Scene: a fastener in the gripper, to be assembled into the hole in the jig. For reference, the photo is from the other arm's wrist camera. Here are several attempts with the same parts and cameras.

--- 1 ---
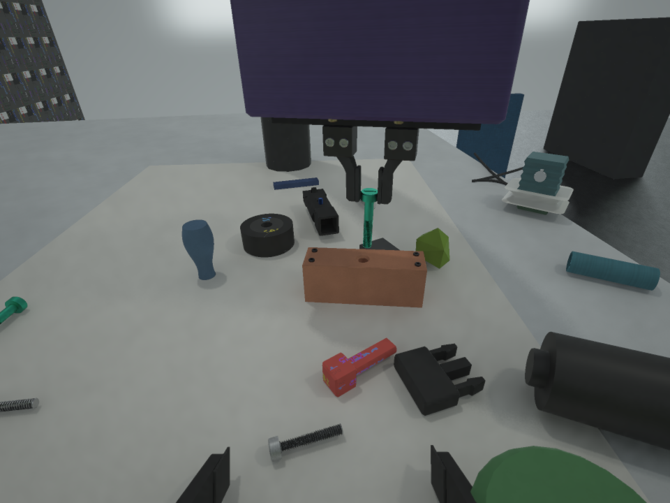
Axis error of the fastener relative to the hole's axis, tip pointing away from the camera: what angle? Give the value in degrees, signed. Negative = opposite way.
3
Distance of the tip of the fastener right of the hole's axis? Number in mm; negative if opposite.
3
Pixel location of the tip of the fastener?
(367, 245)
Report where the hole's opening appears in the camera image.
(362, 258)
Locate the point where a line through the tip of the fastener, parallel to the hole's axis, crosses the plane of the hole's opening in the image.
(366, 255)

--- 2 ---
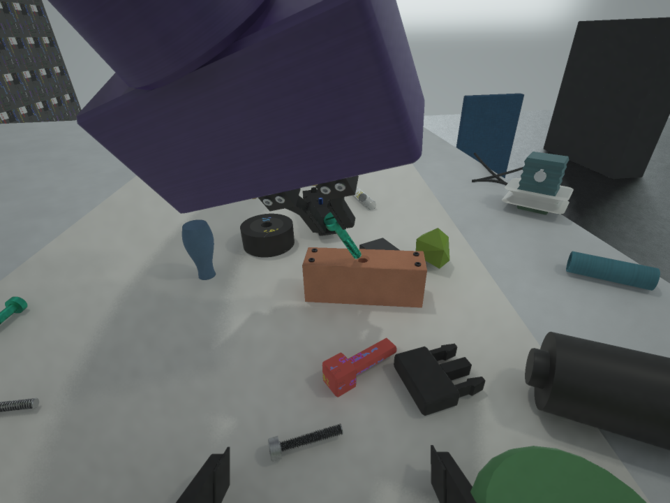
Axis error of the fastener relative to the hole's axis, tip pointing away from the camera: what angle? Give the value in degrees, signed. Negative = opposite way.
22
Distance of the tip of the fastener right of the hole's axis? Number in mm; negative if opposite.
-4
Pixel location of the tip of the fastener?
(357, 255)
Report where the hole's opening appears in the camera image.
(362, 258)
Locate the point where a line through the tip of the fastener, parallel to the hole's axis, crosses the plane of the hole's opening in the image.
(357, 260)

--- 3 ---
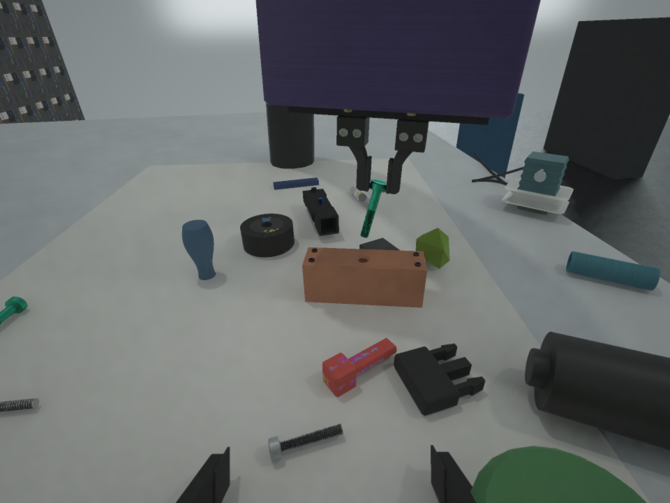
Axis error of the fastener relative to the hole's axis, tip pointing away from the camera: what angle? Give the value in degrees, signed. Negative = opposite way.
-3
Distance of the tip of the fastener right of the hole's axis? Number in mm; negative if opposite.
0
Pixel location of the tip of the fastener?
(364, 236)
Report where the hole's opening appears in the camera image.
(362, 258)
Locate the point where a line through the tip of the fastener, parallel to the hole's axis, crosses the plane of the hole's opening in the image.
(363, 248)

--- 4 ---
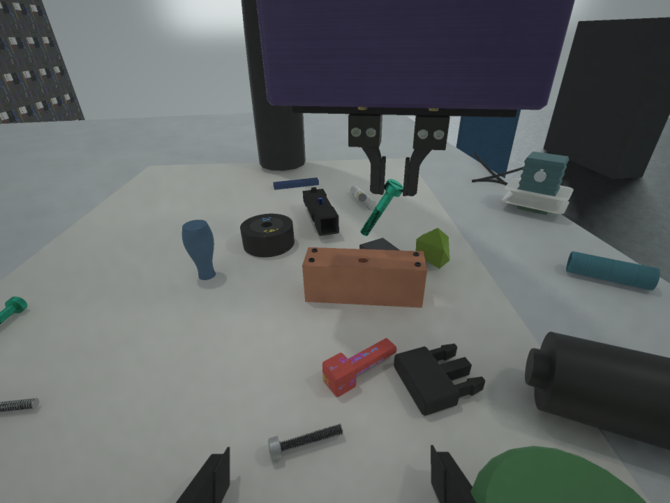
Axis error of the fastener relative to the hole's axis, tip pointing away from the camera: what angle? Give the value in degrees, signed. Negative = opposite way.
6
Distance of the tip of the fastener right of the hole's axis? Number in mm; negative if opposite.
0
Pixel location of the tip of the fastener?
(364, 233)
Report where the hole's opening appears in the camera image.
(362, 258)
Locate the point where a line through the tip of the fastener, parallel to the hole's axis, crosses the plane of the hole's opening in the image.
(363, 257)

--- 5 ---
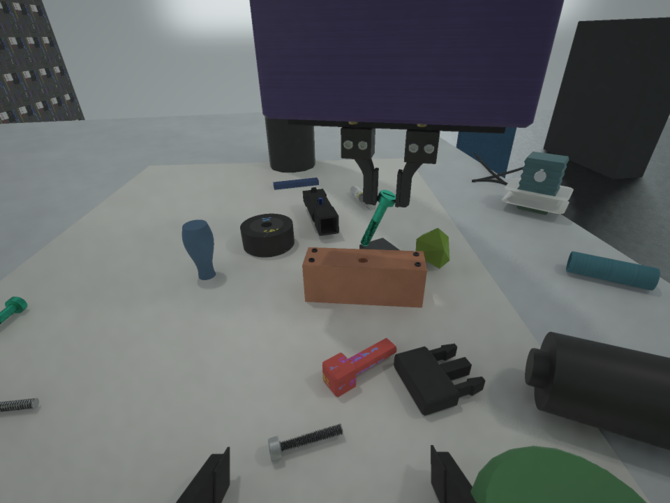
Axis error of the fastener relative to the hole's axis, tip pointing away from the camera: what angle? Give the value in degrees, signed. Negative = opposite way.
8
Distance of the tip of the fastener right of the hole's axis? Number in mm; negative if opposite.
1
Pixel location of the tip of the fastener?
(364, 243)
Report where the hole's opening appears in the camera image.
(362, 258)
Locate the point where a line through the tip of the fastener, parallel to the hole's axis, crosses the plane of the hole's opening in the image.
(364, 256)

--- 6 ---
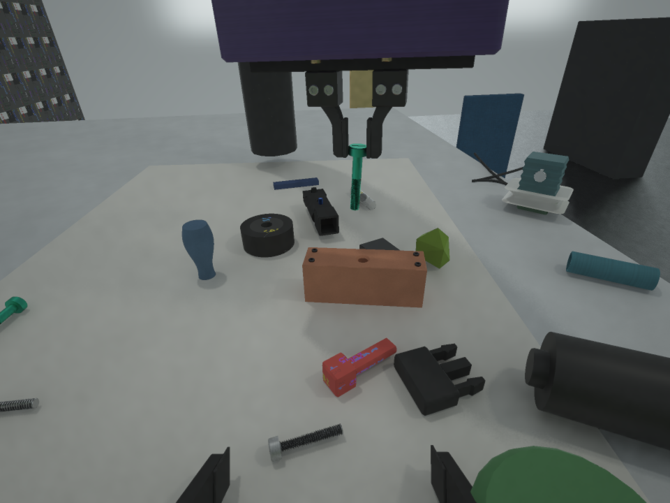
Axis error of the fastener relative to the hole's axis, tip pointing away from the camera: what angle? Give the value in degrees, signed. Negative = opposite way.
1
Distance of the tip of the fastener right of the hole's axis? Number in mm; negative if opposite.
-6
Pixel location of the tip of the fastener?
(354, 208)
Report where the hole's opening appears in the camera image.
(362, 258)
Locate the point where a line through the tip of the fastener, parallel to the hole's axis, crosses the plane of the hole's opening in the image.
(354, 255)
